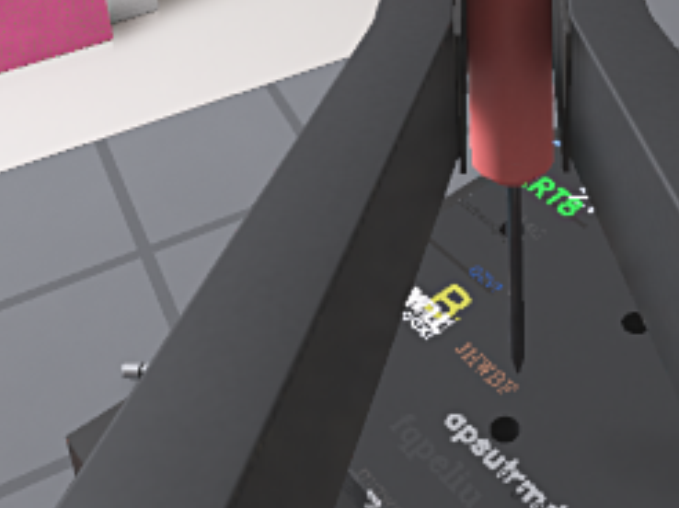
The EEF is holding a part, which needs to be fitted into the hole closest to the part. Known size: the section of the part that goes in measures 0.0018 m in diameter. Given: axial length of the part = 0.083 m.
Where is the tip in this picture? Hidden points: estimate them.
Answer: [518, 373]
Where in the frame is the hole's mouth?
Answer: [504, 429]
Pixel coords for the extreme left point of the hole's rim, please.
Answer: [489, 429]
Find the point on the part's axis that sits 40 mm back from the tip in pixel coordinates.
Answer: [510, 92]
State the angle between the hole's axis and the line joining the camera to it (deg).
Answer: 38°
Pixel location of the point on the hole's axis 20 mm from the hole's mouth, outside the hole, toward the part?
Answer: [502, 315]
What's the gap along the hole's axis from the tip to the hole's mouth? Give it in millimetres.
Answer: 9.2 mm
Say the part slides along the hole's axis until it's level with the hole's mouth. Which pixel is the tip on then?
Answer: [518, 424]
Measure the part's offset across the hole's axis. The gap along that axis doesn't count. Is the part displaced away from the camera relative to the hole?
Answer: Yes
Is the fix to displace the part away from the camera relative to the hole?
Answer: No
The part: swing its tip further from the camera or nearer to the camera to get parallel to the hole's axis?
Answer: further
